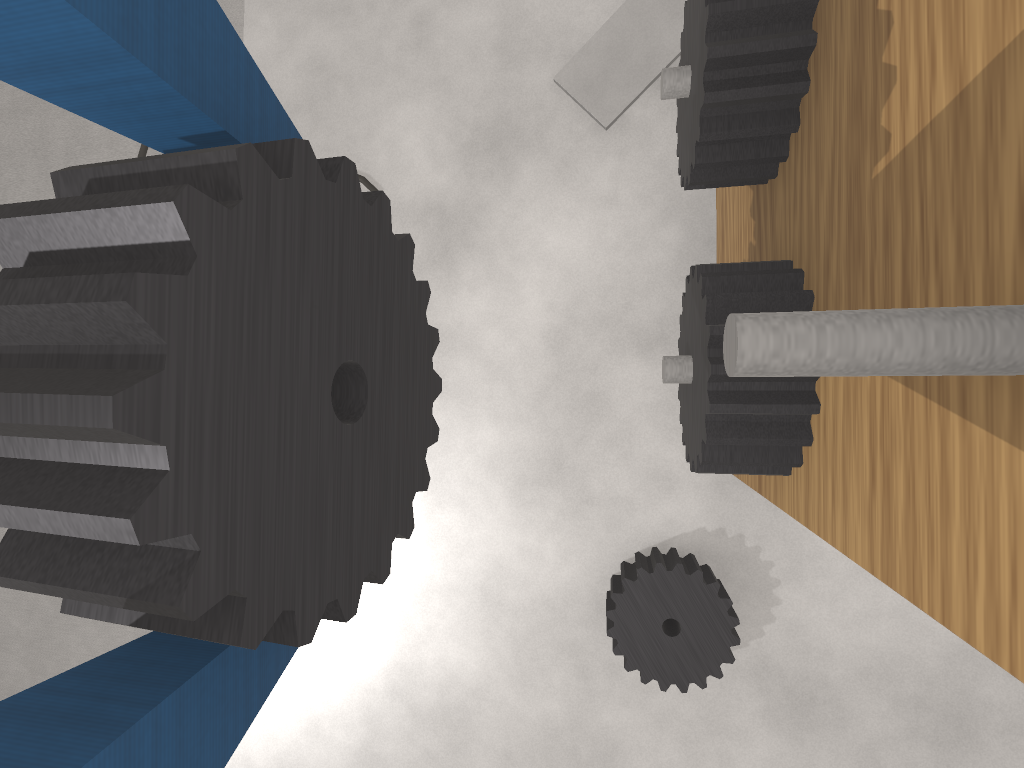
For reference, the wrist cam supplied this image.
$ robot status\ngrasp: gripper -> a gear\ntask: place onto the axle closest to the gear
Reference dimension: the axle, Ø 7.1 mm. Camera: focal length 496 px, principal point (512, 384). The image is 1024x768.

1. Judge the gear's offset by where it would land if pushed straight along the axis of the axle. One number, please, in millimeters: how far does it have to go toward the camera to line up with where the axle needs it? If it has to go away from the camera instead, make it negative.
-7.7 mm
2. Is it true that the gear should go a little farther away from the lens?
Yes
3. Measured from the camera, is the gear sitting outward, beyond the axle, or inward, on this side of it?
Inward
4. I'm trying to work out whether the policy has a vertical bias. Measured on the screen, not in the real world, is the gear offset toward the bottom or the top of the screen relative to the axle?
Bottom
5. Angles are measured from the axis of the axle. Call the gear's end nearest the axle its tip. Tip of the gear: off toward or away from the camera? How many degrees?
Toward, 4°
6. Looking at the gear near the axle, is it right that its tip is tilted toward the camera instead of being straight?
Yes
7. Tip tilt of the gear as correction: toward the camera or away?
As correction, the tip should be tilted 4° away from the camera.
